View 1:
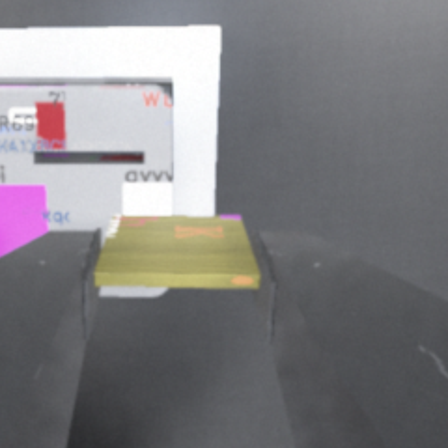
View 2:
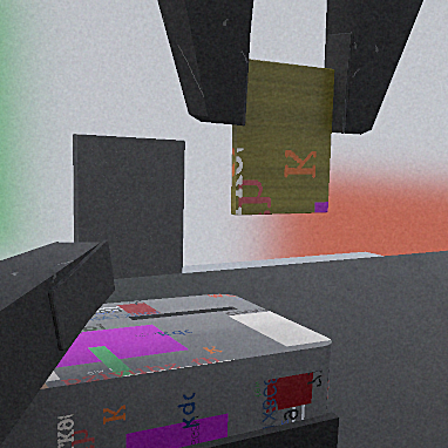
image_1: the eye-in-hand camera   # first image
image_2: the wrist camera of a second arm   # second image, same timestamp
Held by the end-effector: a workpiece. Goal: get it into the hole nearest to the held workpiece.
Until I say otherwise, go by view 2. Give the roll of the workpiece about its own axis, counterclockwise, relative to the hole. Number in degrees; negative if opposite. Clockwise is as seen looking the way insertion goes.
0
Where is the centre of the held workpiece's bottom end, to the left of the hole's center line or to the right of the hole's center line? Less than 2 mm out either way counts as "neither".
right
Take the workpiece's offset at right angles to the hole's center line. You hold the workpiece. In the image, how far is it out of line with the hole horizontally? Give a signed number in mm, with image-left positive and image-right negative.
-20.4 mm
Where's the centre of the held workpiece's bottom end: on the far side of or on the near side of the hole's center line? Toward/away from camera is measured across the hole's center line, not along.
far side
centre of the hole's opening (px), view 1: (88, 158)
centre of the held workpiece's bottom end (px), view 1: (176, 220)
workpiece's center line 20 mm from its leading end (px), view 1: (176, 254)
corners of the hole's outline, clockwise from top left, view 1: (33, 151), (144, 151), (144, 164), (33, 164)
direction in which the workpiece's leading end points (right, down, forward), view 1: [0.07, -0.34, 0.94]
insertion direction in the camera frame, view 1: [0.05, -0.34, 0.94]
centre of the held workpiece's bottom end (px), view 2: (281, 213)
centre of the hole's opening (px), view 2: (185, 313)
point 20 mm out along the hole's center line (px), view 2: (187, 223)
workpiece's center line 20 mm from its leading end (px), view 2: (284, 121)
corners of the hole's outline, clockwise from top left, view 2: (128, 316), (232, 306), (238, 309), (132, 320)
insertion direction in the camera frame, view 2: [-0.06, 0.98, 0.19]
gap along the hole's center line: 2.29 cm
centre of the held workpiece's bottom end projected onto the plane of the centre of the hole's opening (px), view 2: (276, 313)
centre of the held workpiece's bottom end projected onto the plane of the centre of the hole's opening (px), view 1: (174, 191)
